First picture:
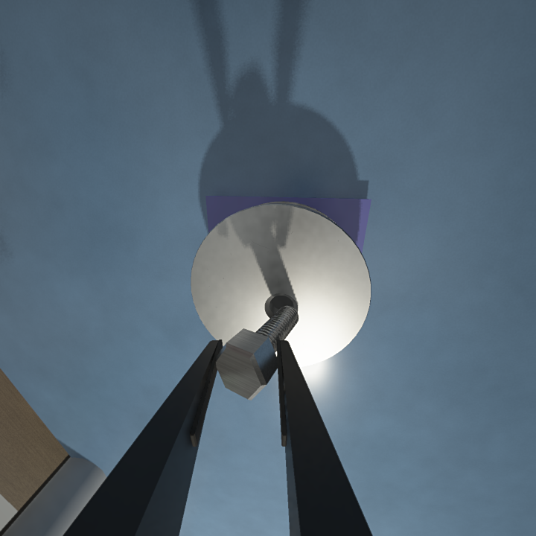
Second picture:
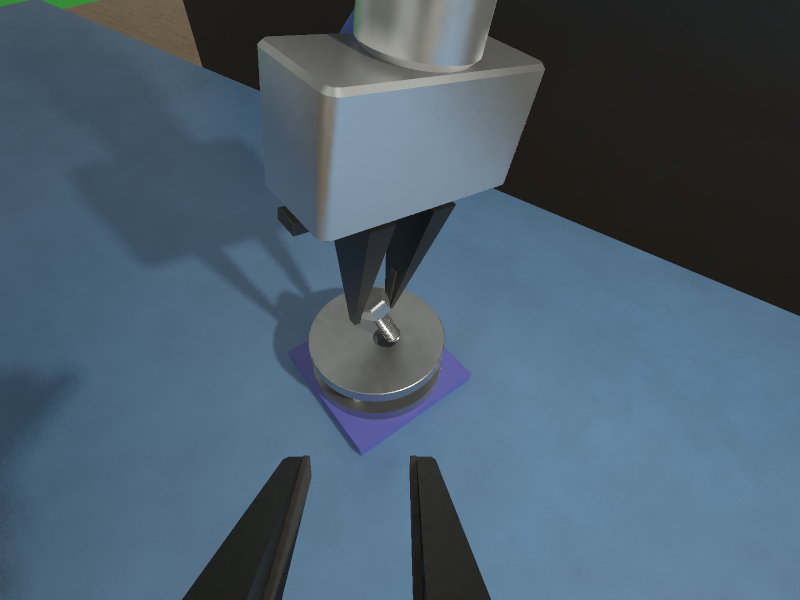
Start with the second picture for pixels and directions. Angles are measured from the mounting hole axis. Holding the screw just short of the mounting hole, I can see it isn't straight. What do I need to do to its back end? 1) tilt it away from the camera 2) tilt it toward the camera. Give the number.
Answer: 1

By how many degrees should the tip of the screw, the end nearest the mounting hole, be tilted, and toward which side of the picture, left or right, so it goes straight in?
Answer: 18° to the left

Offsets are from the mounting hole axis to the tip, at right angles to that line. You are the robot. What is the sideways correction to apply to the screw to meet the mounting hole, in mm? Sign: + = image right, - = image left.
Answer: -4.3 mm

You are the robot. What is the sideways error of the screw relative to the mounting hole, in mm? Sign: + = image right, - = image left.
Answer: +4.3 mm
